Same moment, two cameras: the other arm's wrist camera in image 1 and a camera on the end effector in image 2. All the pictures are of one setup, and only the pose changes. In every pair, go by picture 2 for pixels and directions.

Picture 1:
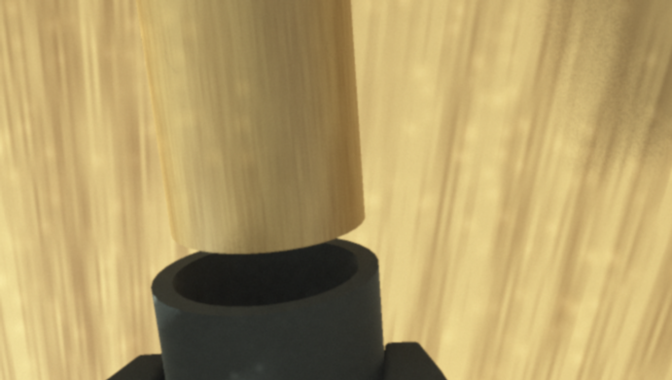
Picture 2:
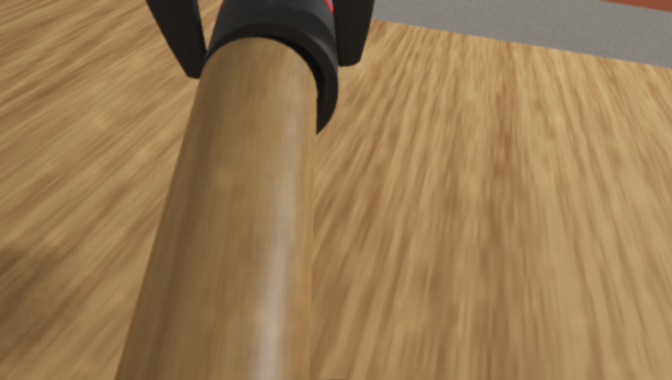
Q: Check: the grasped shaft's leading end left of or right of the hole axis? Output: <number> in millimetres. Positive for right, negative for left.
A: -2.8
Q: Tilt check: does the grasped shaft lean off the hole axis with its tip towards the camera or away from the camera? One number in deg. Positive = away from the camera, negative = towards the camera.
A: 0
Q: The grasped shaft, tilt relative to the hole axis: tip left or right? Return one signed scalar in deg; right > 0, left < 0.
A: 0
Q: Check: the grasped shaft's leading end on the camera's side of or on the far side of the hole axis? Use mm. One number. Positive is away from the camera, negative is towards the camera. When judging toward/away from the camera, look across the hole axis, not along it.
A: -2.9
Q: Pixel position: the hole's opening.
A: (269, 89)
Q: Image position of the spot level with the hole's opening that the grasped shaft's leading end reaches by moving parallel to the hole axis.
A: (260, 77)

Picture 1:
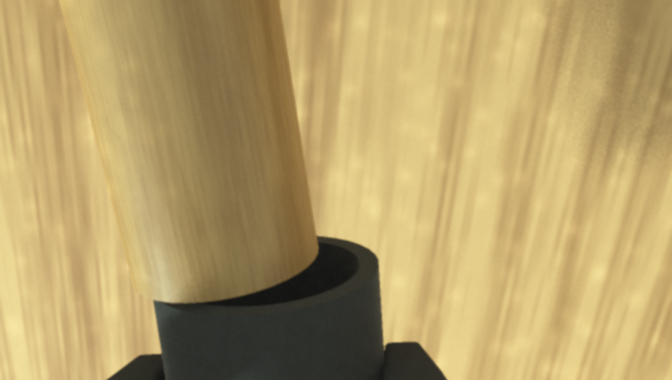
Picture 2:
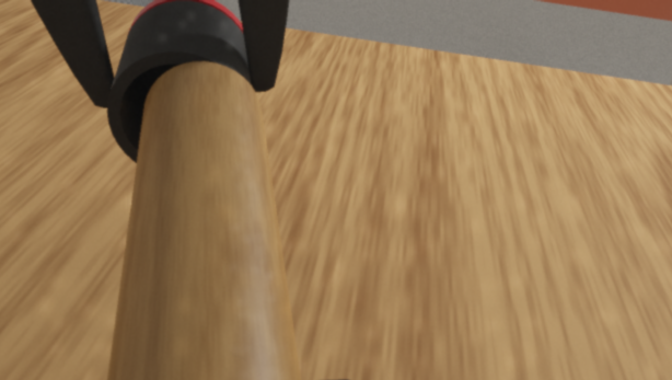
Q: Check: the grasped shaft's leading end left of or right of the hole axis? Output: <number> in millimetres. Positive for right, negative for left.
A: 5.9
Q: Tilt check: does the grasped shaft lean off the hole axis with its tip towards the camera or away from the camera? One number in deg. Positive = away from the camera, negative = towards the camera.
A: 4
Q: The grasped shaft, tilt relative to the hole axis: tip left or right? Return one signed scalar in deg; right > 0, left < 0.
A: -2
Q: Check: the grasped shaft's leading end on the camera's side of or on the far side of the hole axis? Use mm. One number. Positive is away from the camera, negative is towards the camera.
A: -2.6
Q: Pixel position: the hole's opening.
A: (180, 118)
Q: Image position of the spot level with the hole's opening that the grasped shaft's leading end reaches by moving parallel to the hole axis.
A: (204, 113)

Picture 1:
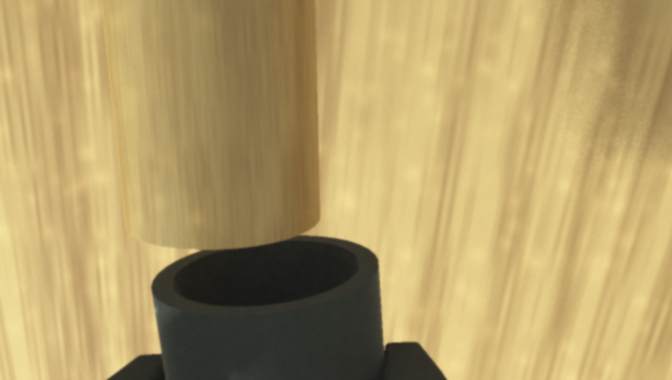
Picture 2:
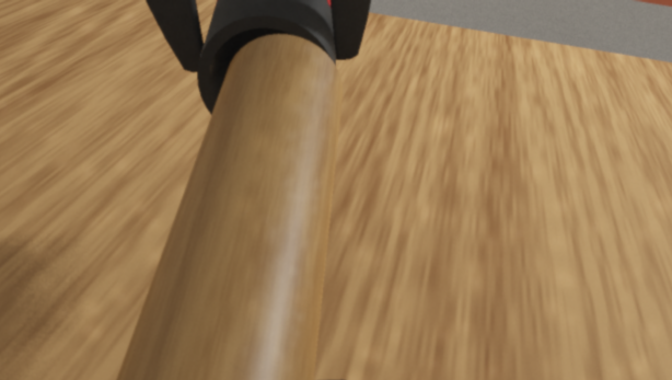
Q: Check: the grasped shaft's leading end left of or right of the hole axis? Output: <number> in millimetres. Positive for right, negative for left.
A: 4.7
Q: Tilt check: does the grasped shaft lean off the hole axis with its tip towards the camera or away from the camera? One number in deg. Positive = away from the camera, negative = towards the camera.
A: -1
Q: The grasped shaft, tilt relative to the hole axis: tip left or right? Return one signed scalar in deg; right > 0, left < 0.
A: 3
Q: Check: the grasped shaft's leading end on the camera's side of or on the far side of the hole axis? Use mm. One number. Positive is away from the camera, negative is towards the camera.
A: -3.4
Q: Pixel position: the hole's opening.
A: (267, 82)
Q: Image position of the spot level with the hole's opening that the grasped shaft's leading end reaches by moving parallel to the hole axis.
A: (286, 73)

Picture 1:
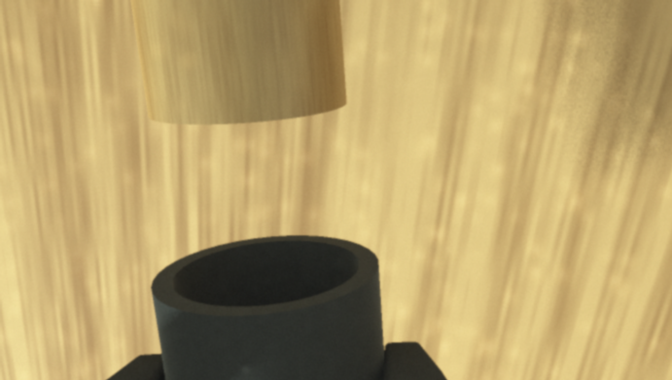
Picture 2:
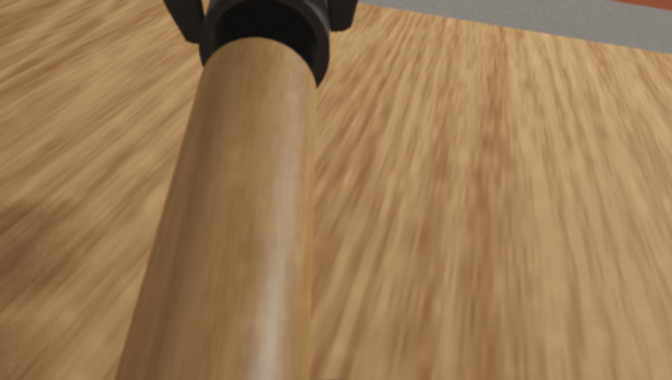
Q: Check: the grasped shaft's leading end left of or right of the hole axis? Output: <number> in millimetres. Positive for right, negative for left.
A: 0.0
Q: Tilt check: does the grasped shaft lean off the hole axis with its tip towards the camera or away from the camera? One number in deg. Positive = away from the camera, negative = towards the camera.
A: 0
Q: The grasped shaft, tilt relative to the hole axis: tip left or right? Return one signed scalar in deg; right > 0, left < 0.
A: 0
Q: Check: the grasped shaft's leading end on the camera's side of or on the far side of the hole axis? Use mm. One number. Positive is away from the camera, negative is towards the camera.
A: 0.0
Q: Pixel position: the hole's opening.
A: (264, 51)
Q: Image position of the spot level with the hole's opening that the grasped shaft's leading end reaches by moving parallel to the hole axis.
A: (264, 51)

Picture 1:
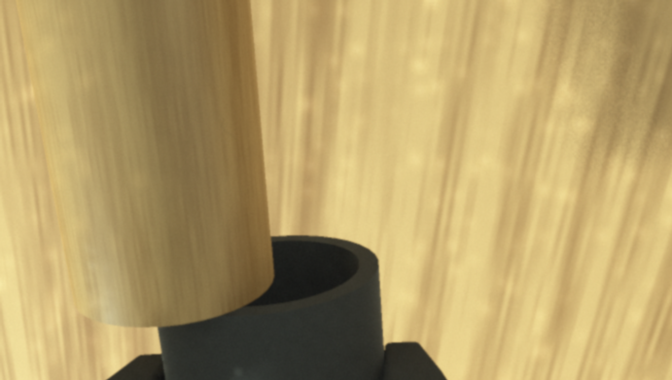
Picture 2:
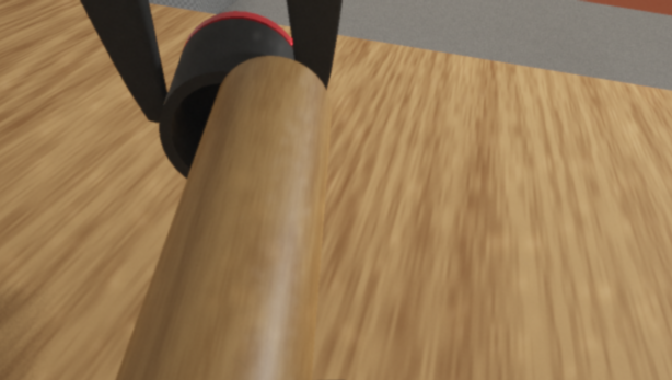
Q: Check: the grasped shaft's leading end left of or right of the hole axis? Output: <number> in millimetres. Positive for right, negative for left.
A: 10.6
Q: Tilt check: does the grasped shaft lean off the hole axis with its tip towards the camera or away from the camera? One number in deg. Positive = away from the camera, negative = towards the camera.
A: 2
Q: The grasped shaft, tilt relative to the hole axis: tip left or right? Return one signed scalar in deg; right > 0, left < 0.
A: 2
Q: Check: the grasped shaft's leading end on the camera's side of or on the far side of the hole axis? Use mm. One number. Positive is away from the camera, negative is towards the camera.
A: -10.2
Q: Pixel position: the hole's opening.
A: (229, 136)
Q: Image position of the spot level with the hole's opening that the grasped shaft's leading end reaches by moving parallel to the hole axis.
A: (274, 109)
